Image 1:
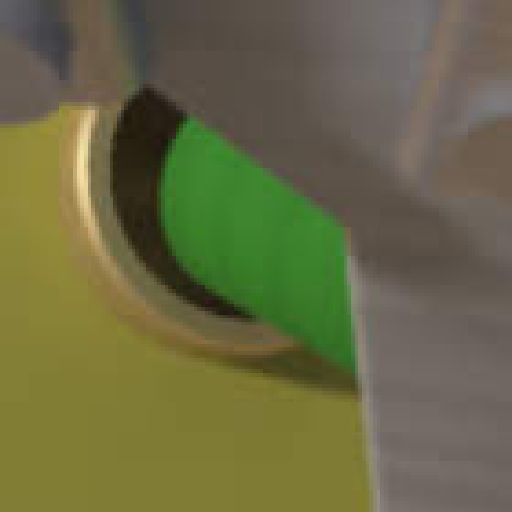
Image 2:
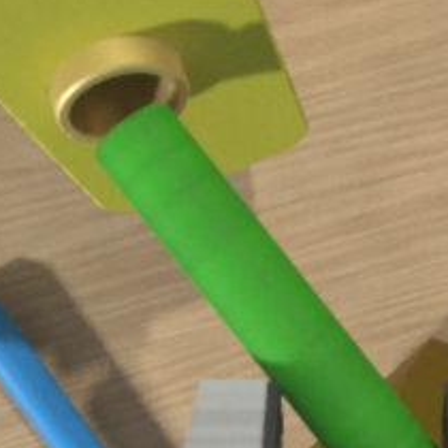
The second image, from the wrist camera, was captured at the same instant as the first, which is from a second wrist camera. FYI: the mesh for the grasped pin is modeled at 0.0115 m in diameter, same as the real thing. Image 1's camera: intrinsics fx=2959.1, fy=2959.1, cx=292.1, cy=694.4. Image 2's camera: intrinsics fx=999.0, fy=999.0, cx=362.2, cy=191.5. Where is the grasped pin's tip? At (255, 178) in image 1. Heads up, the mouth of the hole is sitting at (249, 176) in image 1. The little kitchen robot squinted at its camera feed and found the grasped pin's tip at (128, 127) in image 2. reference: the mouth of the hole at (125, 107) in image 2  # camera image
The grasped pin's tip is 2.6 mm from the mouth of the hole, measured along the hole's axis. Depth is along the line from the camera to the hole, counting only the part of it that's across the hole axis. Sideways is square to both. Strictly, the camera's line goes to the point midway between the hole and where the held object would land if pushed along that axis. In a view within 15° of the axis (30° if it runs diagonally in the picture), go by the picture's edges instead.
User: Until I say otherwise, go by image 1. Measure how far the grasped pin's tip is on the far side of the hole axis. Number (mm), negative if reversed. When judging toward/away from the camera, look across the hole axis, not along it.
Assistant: -1

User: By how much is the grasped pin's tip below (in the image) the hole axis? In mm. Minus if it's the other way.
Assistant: 0

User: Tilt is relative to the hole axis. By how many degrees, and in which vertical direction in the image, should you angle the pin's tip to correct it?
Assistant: 29° down

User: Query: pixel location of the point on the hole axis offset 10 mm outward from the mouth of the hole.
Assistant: (311, 140)

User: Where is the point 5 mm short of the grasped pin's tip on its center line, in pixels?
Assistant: (309, 207)

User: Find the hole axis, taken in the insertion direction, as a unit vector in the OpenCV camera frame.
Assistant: [-0.30, 0.00, 0.95]

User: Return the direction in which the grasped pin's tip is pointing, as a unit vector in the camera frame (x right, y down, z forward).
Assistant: [-0.53, -0.40, 0.75]

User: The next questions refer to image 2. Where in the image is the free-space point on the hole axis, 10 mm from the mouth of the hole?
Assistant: (144, 171)

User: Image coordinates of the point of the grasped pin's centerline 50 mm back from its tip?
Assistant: (369, 432)

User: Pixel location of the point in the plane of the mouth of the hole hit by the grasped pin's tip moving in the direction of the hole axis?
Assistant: (123, 111)

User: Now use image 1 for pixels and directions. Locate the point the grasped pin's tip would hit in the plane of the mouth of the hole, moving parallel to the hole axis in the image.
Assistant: (240, 187)
